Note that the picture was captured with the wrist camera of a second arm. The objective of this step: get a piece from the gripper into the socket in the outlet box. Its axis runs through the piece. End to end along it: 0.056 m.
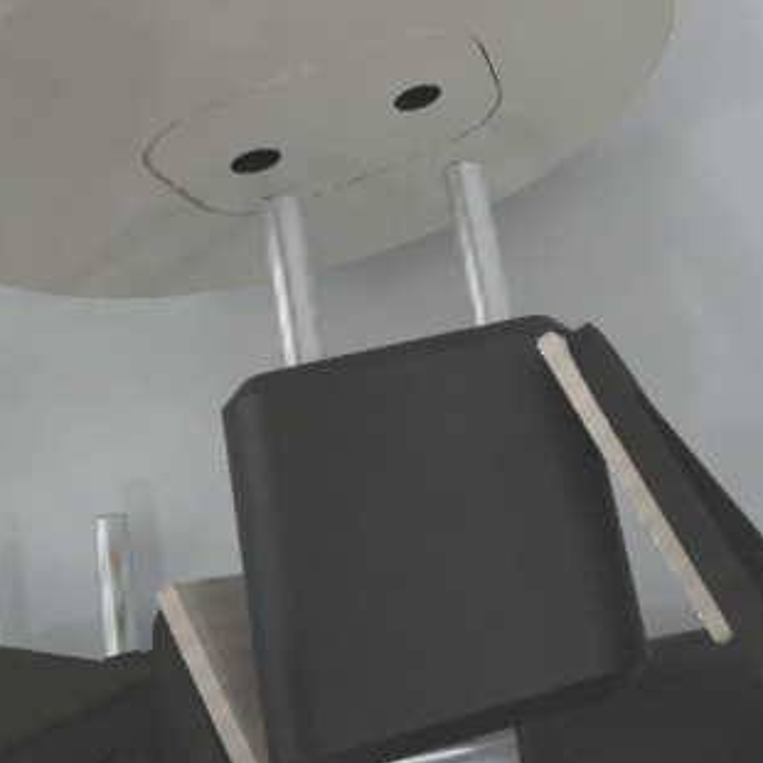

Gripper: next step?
Swing the piece's tail end 9° right and 2° towards the camera, pivoting on its tip. Twist it 9° counterclockwise, as seen from its tail end. Shift the piece 0.14 cm left and 0.40 cm away from the camera. Then push it straight in.
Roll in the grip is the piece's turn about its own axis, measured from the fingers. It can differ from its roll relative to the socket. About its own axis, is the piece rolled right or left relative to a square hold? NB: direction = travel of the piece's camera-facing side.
right
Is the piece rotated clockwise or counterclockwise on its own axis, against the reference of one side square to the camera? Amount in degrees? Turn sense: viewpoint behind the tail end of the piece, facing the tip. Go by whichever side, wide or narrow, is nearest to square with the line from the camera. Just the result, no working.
counterclockwise, 4°
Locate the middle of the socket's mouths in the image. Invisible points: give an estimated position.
(337, 129)
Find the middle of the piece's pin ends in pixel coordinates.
(371, 182)
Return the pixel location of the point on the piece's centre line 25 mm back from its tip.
(413, 411)
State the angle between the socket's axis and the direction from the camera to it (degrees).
63°
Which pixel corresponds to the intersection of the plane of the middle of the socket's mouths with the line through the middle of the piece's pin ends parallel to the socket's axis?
(344, 109)
